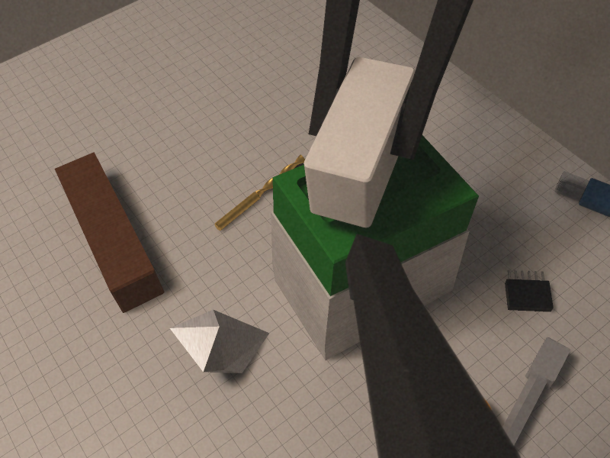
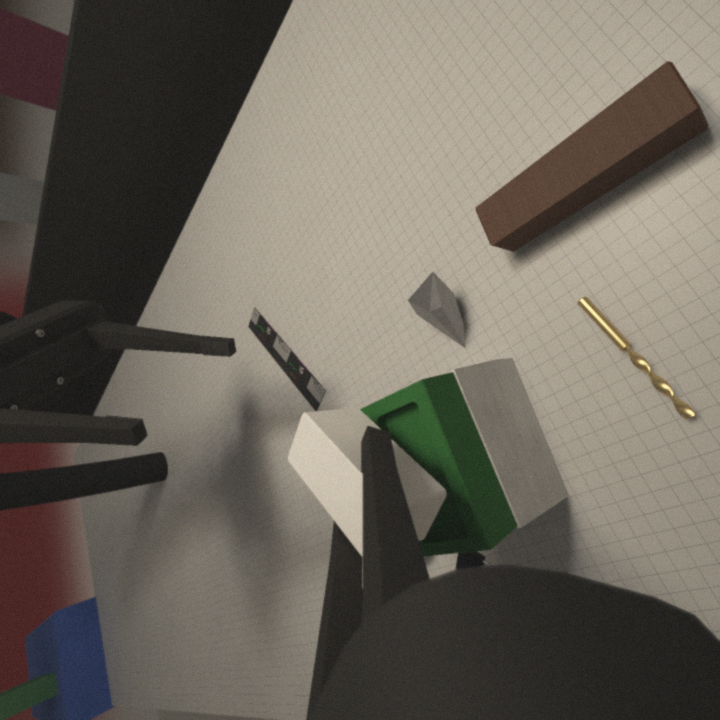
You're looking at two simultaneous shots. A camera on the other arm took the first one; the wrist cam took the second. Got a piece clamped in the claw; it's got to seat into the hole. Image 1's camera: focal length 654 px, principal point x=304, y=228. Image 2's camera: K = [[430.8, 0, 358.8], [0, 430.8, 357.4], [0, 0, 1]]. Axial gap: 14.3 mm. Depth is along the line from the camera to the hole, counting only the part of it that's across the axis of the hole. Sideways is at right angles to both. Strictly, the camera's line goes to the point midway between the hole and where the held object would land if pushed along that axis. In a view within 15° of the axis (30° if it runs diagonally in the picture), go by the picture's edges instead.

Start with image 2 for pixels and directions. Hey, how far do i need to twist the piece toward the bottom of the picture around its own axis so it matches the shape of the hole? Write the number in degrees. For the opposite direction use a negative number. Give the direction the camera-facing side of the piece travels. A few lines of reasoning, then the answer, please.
Across its leading end, its midline runs from x=349, y=429 to x=434, y=515
Matched to the hole, that would run from x=370, y=404 to x=406, y=537
So it's rolled about 39° toward the top of the picture
Answer: 39
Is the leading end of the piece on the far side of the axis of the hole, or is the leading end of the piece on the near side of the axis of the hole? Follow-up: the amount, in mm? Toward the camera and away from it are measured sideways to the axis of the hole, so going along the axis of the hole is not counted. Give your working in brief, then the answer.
Image 2: leading end at x=387, y=468, hole at x=419, y=473
Image 1: leading end at x=362, y=165, hole at x=369, y=176
Let g be the gap along the axis, d the offset away from image 2's camera, and s the offset downward in image 2
s ≈ -7.6 mm
In image 2 it looks 11.3 mm out along the axis: 0.67 g + 0.75 d + 0.02 s = 11.3
In image 1 it looks 4.1 mm out along the axis: 0.67 g - 0.52 d + 0.53 s = 4.1
Solving: g = 14.2 mm, d = 2.6 mm
Answer: Far side, 2.6 mm
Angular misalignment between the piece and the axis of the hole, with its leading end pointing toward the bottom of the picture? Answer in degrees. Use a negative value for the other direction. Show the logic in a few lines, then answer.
Leading end at x=387, y=468
30 mm back along its center line: x=333, y=481
If it were straight, that would be at x=336, y=490
The difference has a component of 9.9 px toward the top of the picture
At about 2.68 px/mm, that's 9.9 / 2.68 = 3.7 mm
Its rear end leans asin(3.7 / 30) = 7° that way, so its leading end points toward the bottom of the picture
Answer: 7
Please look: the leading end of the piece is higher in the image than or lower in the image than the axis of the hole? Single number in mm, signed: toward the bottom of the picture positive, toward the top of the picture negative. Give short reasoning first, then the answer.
Leading end at x=387, y=468, hole at x=419, y=473
Gap along the axis ≈ 14.3 mm
Pushed straight in, it lands at x=407, y=459
Its miss has a component of 17.5 px toward the top of the picture
Scale that way ≈ 2.3 px/mm
Offset = 17.5 / 2.3 = 7.6 mm
Answer: -7.6
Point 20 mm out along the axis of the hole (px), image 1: x=374, y=144
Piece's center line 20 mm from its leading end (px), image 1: x=362, y=133
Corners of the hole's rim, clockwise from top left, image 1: x=294, y=180, x=408, y=133, x=443, y=171, x=325, y=223
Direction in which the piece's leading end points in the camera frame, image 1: [0.08, 0.54, 0.84]
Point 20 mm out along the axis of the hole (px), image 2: x=390, y=487
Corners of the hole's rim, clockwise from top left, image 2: x=375, y=417, x=415, y=400, x=470, y=537, x=422, y=543
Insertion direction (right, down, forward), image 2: [0.69, -0.11, 0.71]
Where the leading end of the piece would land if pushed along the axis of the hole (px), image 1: x=359, y=187
